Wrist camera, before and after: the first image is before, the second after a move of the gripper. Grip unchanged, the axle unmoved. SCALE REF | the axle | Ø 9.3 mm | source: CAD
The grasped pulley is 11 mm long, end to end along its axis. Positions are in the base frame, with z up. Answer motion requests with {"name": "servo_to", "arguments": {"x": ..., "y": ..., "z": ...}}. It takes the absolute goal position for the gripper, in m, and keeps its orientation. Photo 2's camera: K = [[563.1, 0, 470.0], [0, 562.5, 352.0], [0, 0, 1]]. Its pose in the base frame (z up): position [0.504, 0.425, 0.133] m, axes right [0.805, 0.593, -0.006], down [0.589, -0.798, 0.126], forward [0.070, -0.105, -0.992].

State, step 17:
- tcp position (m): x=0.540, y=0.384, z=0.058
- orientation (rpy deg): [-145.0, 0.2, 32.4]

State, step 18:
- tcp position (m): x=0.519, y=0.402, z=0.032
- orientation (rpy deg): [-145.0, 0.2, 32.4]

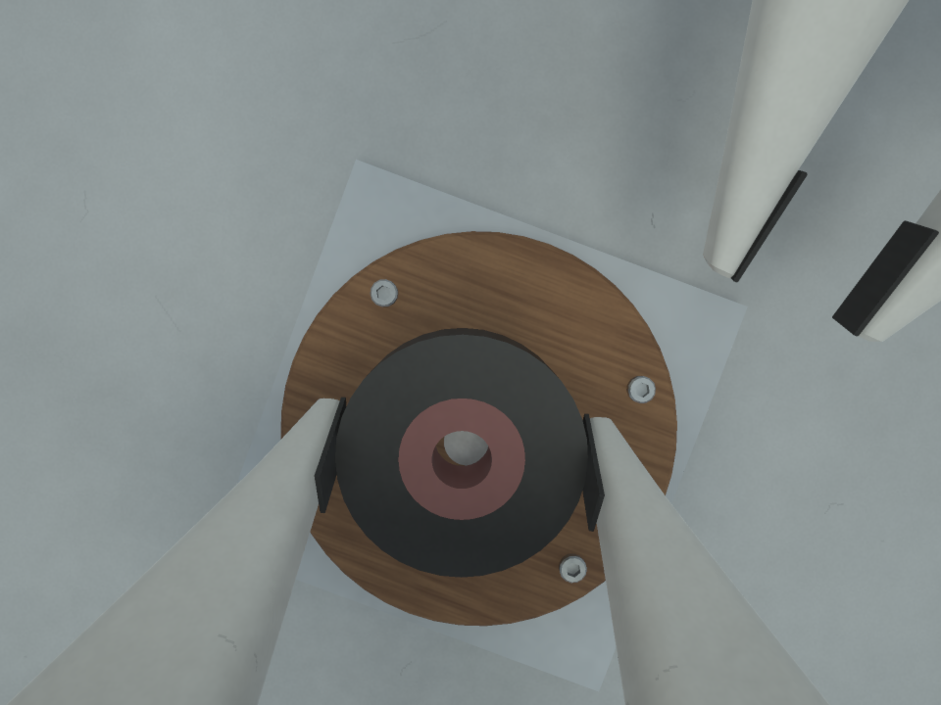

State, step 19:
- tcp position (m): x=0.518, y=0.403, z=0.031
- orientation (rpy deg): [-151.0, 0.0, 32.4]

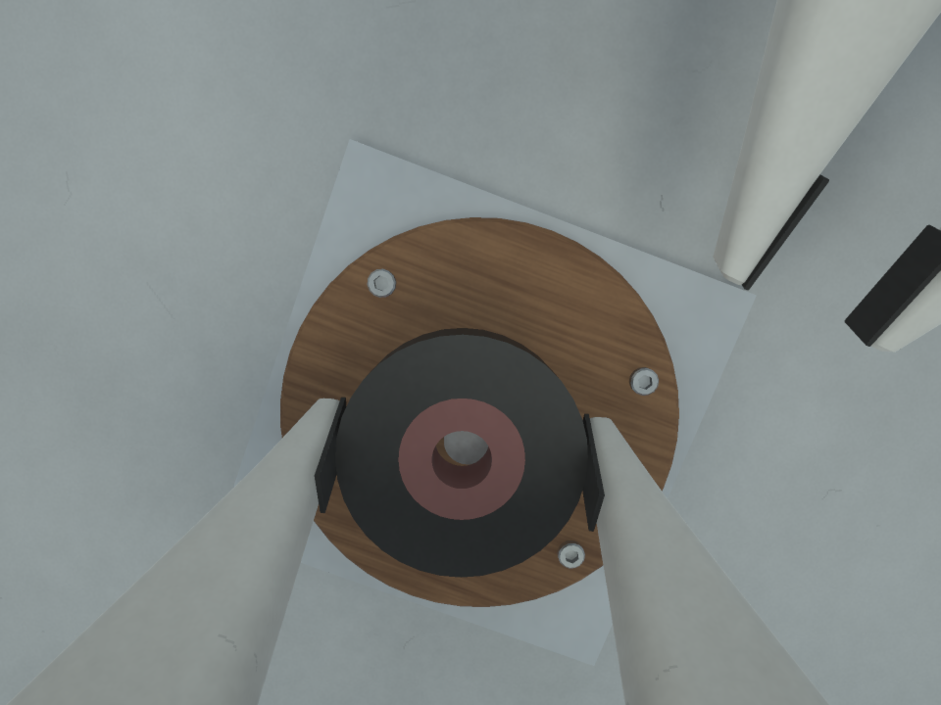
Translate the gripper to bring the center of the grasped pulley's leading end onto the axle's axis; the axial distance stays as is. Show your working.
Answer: Now at x=0.518, y=0.403, z=0.031
Move by x=0.001, y=0.000, z=0.000
x: 0.518 + 0.001 = 0.519
y: 0.403 + 0.000 = 0.403
z: 0.031 + 0.000 = 0.031
Final answer: {"name": "servo_to", "arguments": {"x": 0.519, "y": 0.403, "z": 0.031}}
